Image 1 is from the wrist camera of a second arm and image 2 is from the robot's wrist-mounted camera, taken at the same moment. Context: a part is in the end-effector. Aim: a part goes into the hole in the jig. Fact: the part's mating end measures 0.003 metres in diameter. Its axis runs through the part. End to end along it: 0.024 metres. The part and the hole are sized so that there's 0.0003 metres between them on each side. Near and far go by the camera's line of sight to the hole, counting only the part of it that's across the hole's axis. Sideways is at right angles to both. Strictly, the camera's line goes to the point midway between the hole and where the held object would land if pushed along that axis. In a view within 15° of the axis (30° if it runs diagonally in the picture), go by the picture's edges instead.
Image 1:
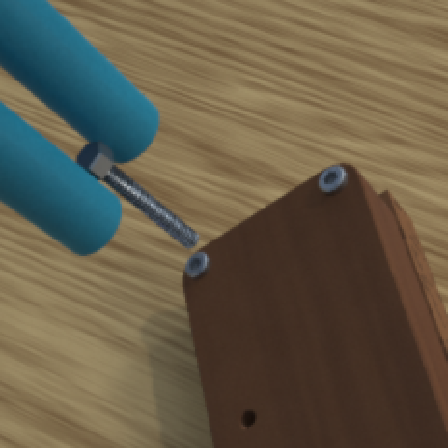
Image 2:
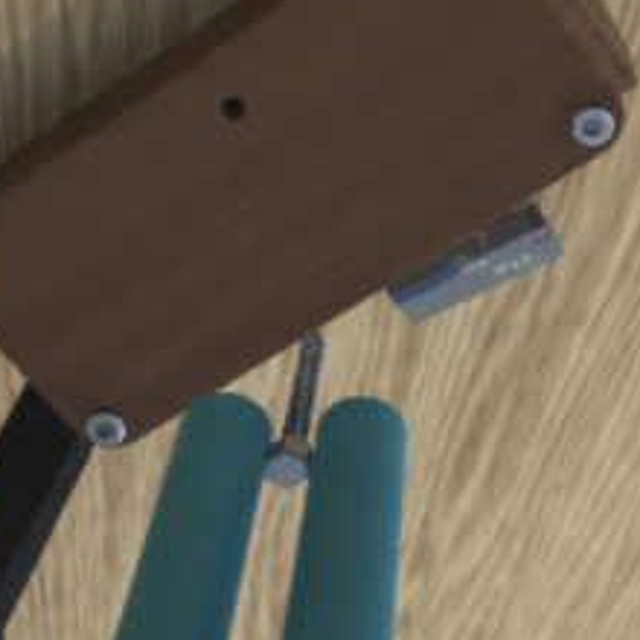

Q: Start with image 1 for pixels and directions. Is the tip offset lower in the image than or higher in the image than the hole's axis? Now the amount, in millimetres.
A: higher, 19.2 mm
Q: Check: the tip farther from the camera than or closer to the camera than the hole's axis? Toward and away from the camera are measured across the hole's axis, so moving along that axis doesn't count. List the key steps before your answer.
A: Image 1: tip at [192, 241], hole at [247, 418]
Image 2: tip at [314, 340], hole at [232, 109]
Let g be the gap along the axis, d the offset away from image 1's camera, and s the offset downward in image 1
s ≈ -19.2 mm
In image 1 it looks 22.4 mm out along the axis: 0.66 g + 0.75 d + 0.06 s = 22.4
In image 2 it looks 22.7 mm out along the axis: 0.46 g - 0.89 d - 0.01 s = 22.7
Solving: g = 40.6 mm, d = -4.3 mm
Answer: closer
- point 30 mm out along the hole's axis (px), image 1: [149, 355]
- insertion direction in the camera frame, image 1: [0.53, 0.34, 0.78]
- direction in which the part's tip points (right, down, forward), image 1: [0.54, 0.33, 0.77]
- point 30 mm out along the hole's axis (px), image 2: [192, 213]
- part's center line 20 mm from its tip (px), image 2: [291, 449]
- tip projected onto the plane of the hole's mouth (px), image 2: [344, 179]
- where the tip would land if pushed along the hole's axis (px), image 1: [319, 348]
